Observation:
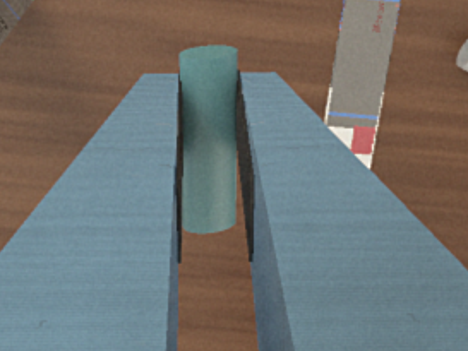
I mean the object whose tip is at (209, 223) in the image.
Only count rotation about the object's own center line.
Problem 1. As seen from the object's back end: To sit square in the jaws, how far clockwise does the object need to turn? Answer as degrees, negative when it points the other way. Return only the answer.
+14
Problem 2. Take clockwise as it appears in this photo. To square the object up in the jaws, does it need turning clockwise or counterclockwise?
clockwise
